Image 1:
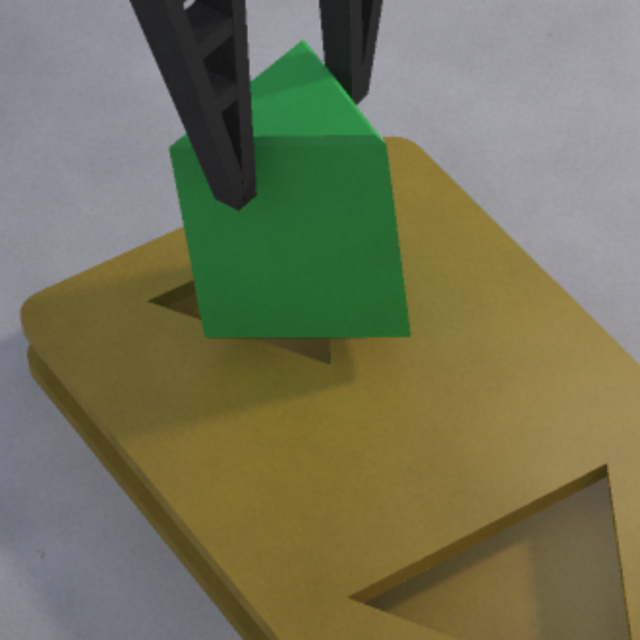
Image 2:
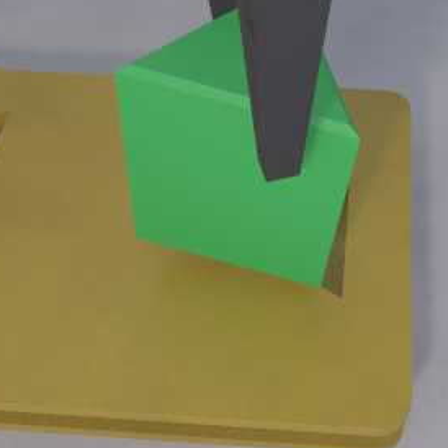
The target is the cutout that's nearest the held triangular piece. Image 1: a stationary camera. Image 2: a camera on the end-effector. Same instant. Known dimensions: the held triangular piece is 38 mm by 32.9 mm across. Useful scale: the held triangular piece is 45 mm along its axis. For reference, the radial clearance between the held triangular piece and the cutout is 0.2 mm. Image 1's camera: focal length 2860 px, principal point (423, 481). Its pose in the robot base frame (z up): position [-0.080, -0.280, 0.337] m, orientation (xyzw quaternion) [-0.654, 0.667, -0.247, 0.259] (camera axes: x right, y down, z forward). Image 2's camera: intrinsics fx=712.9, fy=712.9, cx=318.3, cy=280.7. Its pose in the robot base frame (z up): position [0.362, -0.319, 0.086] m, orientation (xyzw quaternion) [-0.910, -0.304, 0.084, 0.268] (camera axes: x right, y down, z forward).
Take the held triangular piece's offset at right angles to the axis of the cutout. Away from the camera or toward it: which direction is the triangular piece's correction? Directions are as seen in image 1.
Away from the camera.

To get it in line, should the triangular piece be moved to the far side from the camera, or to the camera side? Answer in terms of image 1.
To the far side from the camera, 6.8 mm.

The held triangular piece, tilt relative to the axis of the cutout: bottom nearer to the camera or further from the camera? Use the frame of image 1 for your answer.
Nearer

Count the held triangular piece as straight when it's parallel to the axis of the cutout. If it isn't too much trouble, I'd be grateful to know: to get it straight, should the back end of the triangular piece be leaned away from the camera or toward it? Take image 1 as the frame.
Toward

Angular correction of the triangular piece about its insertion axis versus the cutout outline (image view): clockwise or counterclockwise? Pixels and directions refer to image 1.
clockwise

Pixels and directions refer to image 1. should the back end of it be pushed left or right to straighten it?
right

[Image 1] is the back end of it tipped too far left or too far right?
left
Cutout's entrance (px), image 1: (266, 294)
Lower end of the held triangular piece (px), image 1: (316, 304)
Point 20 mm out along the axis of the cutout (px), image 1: (259, 215)
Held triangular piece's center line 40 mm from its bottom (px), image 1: (288, 125)
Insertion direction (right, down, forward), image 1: [0.02, 0.67, 0.74]
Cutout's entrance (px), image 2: (294, 218)
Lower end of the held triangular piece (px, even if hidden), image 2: (243, 224)
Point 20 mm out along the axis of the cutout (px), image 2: (293, 154)
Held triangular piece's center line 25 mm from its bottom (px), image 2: (250, 140)
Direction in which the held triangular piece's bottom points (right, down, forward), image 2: [-0.14, 0.53, 0.84]
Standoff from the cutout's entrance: 0.0031 m
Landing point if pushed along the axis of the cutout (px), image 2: (244, 233)
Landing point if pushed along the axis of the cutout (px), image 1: (317, 316)
